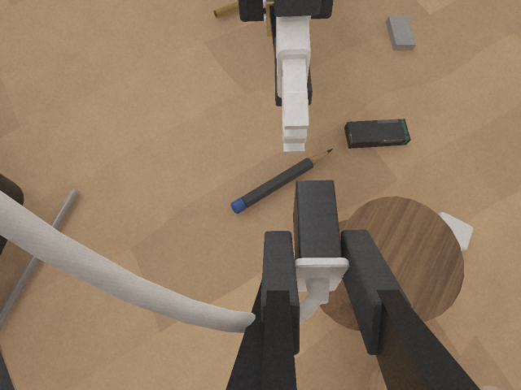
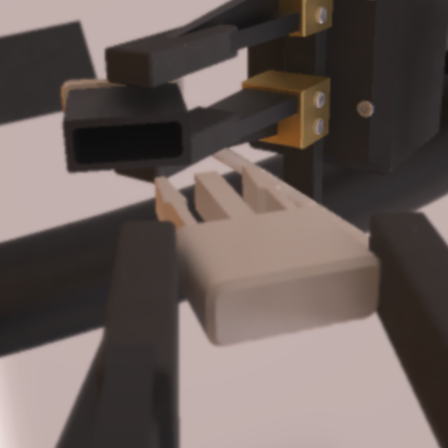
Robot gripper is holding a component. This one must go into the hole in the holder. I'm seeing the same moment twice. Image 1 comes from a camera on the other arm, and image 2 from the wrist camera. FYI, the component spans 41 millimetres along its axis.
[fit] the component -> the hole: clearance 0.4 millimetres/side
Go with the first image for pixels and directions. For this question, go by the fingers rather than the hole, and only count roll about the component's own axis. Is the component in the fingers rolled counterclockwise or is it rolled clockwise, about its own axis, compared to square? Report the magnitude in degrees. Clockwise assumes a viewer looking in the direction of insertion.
0°
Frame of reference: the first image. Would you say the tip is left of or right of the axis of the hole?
Left
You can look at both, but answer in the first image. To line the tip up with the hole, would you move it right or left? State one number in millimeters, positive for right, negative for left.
3.9
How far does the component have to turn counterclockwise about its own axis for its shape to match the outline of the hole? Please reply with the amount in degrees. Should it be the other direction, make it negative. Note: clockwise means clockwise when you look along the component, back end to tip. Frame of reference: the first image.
0
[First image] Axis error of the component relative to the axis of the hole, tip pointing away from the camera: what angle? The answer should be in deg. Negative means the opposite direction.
10
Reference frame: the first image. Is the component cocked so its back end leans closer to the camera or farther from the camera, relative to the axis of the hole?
Closer
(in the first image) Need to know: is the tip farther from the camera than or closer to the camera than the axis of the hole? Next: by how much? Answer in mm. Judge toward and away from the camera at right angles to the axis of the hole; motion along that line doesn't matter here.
Closer, 13.7 mm
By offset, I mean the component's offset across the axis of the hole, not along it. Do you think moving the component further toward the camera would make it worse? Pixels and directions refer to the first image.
Yes
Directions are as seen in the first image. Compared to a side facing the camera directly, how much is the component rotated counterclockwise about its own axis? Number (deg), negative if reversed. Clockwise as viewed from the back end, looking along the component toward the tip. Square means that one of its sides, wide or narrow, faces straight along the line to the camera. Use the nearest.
4
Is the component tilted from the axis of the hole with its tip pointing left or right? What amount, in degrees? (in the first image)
Left, 1°
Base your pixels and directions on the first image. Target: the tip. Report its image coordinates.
x=295, y=141
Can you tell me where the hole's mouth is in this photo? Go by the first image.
x=311, y=200
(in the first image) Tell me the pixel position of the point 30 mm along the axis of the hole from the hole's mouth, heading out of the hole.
x=306, y=125
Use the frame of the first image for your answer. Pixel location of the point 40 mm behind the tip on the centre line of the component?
x=291, y=33
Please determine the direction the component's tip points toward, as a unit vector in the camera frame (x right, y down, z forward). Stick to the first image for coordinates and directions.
[0.01, 0.95, -0.31]
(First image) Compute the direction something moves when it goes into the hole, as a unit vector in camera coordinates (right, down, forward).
[0.00, 0.88, -0.47]
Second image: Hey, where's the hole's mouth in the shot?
x=128, y=143
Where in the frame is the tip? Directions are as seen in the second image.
x=205, y=188
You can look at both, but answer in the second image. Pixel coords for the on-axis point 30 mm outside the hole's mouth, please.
x=133, y=205
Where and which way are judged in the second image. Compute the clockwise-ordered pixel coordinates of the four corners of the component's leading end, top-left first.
x=154, y=178, x=253, y=164, x=253, y=198, x=156, y=213
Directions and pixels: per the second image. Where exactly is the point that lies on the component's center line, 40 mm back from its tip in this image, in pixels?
x=296, y=301
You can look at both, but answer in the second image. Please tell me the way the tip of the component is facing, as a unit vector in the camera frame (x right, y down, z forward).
[-0.25, -0.32, 0.91]
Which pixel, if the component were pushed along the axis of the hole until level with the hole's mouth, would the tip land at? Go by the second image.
x=196, y=162
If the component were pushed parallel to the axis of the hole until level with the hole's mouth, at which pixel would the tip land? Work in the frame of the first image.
x=297, y=179
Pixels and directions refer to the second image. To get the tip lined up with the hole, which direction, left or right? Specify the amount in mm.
Left, 12.3 mm
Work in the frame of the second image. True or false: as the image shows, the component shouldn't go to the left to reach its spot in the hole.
False
